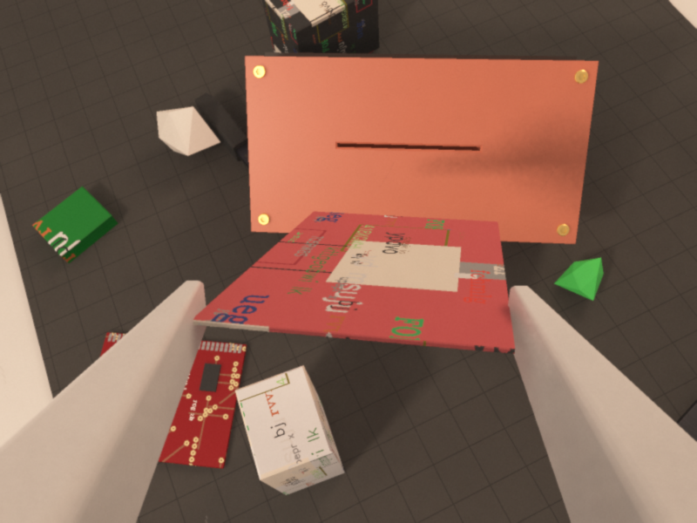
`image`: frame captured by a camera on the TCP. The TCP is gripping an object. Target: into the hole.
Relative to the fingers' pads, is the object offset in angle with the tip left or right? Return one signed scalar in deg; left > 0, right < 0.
-10

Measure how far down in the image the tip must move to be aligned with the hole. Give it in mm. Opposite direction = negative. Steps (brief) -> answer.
Tip at (403, 217), hole at (408, 147)
Gap along the axis ≈ 62.9 mm
Pushed straight in, it lands at (406, 181)
Its miss has a component of 34.0 px down in the image
Scale that way ≈ 2.6 px/mm
Offset = 34.0 / 2.6 = 13.1 mm
Answer: -13.1

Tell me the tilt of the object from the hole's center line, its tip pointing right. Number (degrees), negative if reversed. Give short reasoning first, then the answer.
Tip at (403, 217)
50 mm back along its center line: (378, 269)
If it were straight, that would be at (399, 270)
The difference has a component of 21.0 px left
At about 4.61 px/mm, that's 21.0 / 4.61 = 4.6 mm
Its back end leans asin(4.6 / 50) = 5° that way, so its tip points right
Answer: 5

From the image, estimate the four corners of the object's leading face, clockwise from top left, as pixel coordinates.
(318, 211), (492, 221), (492, 224), (318, 214)

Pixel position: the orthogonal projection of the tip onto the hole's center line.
(405, 173)
